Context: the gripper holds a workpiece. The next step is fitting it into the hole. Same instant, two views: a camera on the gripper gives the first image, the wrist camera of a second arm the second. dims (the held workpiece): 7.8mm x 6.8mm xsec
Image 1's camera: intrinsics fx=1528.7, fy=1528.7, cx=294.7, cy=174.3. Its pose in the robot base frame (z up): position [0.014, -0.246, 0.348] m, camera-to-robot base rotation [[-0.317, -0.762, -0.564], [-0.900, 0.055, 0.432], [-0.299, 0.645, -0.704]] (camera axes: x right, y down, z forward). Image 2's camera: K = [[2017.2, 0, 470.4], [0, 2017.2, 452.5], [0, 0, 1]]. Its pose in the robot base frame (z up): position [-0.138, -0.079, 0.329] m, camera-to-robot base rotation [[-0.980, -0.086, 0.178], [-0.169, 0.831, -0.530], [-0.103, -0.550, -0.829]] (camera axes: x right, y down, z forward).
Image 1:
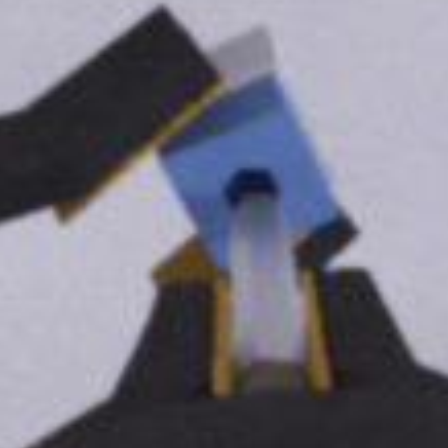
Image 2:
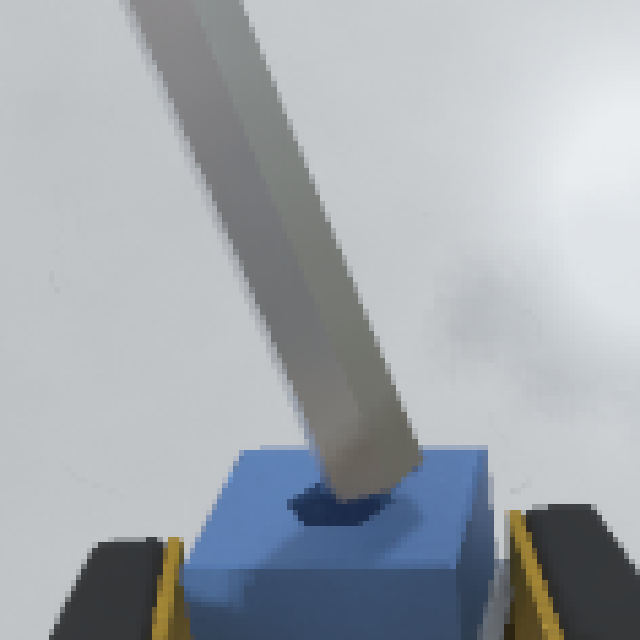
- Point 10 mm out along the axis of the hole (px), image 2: (325, 378)
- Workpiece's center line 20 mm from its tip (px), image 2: (273, 228)
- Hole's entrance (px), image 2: (340, 502)

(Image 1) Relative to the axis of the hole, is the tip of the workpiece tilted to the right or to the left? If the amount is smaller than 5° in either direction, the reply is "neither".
neither

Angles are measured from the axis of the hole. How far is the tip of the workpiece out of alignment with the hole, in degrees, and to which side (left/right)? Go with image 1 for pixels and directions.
3 degrees, right

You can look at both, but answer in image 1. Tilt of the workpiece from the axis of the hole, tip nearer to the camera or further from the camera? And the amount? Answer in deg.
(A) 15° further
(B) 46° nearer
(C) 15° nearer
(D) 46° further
A
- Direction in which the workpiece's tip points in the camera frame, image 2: [0.33, 0.86, 0.40]
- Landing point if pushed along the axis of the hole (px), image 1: (256, 210)
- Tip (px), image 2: (376, 478)
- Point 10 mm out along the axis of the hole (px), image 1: (261, 229)
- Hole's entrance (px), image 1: (251, 191)
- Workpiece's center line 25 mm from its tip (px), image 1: (264, 279)
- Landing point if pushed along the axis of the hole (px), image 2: (379, 505)
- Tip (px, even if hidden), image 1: (258, 218)
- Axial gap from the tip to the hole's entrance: 2 mm
